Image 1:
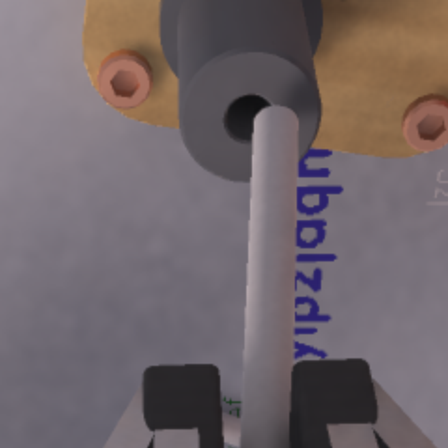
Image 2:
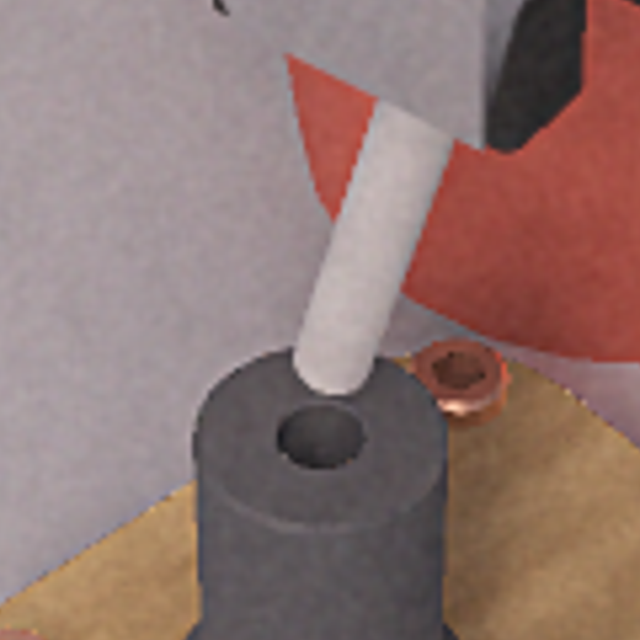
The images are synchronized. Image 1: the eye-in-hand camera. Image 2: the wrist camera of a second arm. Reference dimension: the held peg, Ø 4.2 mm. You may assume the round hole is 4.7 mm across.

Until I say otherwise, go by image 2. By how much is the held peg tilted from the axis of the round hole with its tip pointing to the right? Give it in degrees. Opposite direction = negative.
-10
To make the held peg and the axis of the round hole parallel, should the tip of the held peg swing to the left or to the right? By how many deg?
Right, 10°
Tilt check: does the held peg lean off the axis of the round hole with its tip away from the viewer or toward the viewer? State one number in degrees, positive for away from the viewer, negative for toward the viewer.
13
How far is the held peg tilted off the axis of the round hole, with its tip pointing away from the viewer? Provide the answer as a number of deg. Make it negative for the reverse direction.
13
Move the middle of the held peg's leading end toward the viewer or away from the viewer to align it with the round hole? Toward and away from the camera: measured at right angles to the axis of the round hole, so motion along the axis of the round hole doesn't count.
Toward
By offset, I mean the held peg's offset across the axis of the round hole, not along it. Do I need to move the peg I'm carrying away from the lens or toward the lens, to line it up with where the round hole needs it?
I need to move it toward the lens.
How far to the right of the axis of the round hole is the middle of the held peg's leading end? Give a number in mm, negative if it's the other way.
0.5
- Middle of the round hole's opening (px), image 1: (250, 119)
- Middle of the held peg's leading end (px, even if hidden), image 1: (276, 118)
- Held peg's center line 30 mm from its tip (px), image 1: (268, 376)
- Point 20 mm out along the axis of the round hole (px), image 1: (261, 227)
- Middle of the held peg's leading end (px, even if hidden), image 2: (330, 366)
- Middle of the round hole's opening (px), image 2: (320, 433)
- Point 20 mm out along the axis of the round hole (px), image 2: (320, 157)
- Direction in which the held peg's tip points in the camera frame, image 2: [-0.18, 0.38, 0.91]
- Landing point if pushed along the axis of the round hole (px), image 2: (330, 398)
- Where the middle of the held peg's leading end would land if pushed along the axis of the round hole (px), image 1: (274, 106)
